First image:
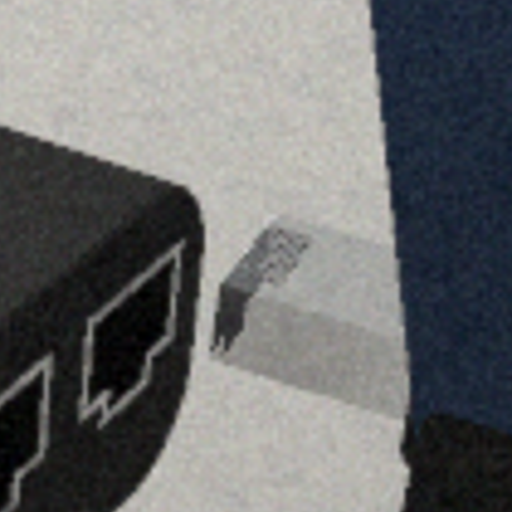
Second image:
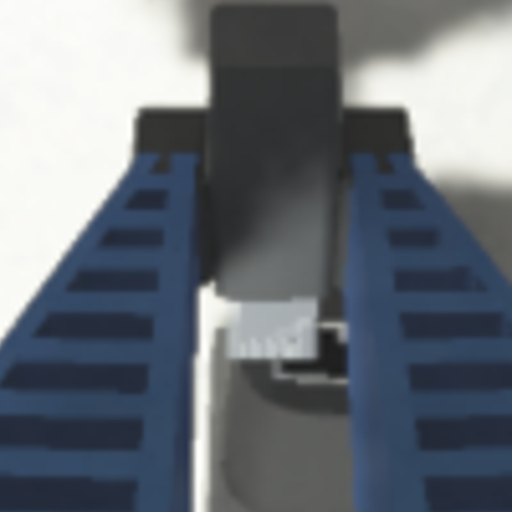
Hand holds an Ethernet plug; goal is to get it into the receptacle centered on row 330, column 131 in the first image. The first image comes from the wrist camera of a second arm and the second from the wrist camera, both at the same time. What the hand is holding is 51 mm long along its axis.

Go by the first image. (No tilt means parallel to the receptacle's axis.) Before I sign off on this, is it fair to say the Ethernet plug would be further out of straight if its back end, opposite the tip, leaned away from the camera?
Yes
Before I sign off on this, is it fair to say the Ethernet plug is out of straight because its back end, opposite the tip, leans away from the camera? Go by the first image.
Yes
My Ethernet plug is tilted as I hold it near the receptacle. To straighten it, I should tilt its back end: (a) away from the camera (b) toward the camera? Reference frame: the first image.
b
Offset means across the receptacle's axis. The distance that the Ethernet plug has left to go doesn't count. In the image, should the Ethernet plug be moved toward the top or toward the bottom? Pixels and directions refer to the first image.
Bottom
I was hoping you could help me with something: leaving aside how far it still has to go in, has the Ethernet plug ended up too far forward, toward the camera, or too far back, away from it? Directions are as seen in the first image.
back
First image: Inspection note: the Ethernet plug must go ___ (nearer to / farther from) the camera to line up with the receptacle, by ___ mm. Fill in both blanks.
Nearer to, 5.4 mm
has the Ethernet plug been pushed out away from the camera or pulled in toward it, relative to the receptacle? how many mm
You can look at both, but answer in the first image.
pushed out away from the camera, 5.4 mm
